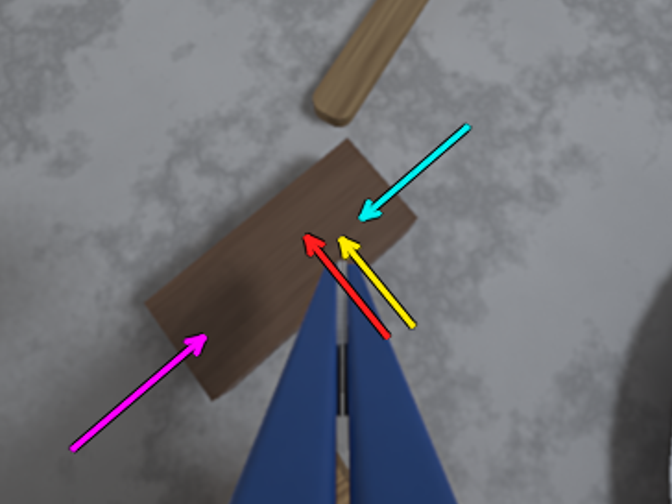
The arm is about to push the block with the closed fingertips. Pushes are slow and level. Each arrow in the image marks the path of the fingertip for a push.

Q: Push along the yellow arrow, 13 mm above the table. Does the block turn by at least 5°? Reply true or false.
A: true

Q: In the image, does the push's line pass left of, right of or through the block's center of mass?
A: Right of it

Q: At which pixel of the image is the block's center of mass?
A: (289, 264)

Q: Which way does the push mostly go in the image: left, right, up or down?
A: up
